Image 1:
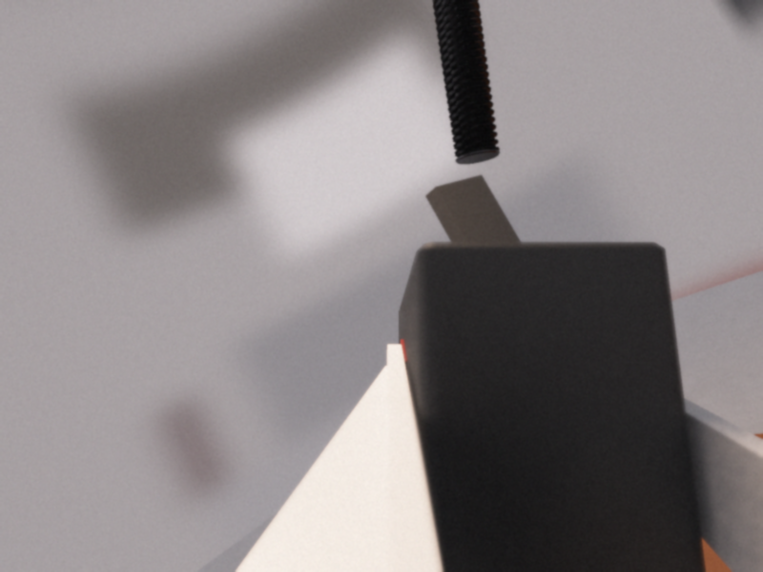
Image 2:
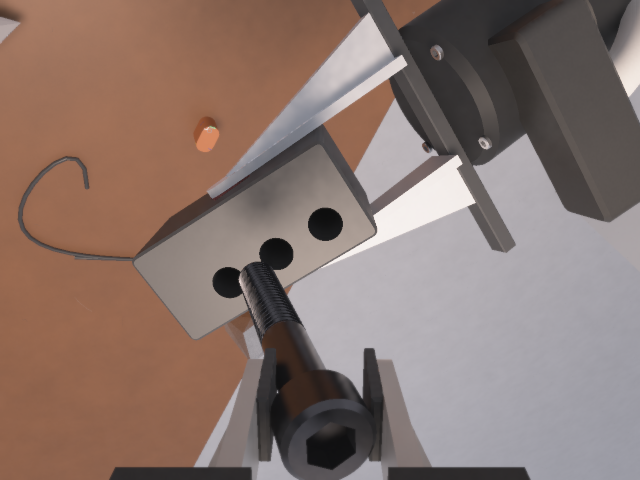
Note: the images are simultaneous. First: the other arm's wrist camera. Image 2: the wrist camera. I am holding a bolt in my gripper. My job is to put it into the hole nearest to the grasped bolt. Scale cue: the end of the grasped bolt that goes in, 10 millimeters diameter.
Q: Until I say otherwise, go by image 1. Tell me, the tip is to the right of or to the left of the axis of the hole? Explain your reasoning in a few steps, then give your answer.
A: Tip at (477, 158), hole at (462, 283)
Gap along the axis ≈ 28.0 mm
Pushed straight in, it lands at (483, 284)
Its miss has a component of 21.3 px to the right
Scale that way ≈ 4.96 px/mm
Offset = 21.3 / 4.96 = 4.3 mm
Answer: right
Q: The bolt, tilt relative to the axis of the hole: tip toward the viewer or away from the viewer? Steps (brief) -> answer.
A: Tip at (477, 158)
30 mm back along its center line: (458, 20)
If it were straight, that would be at (472, 38)
The difference has a component of 24.8 px toward the viewer
At about 3.34 px/mm, that's 24.8 / 3.34 = 7.4 mm
Its tail end leans asin(7.4 / 30) = 14° that way, so its tip points away from the viewer
Answer: away
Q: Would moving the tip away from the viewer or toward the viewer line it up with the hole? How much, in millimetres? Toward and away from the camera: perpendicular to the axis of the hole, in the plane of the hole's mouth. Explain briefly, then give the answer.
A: Image 1: tip at (477, 158), hole at (462, 283)
Image 2: tip at (256, 278), hole at (276, 254)
Let g be the gap along the axis, d the offset away from image 1's camera, and s the offset to the right in image 1
s ≈ 4.3 mm
In image 1 it looks 27.2 mm out along the axis: 0.98 g - 0.19 d = 27.2
In image 2 it looks -3.7 mm across the axis (right is positive): -0.84 d - 0.55 s = -3.7
Solving: g = 28.1 mm, d = 1.6 mm
Answer: toward, 1.6 mm
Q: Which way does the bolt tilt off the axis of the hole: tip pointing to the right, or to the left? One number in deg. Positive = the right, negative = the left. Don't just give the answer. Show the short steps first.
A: Tip at (477, 158)
30 mm back along its center line: (458, 20)
If it were straight, that would be at (472, 38)
The difference has a component of 13.9 px to the left
At about 4.6 px/mm, that's 13.9 / 4.6 = 3.0 mm
Its tail end leans asin(3.0 / 30) = 6° that way, so its tip points to the right
Answer: 6
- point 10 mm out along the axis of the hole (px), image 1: (460, 237)
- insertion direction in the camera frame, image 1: [0.00, 0.98, -0.19]
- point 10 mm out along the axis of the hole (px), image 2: (273, 265)
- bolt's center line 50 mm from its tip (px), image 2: (302, 381)
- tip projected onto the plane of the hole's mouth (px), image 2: (266, 243)
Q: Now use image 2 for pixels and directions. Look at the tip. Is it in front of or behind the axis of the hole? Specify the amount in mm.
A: in front, 2.6 mm
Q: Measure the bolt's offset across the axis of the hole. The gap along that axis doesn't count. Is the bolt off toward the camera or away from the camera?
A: toward the camera
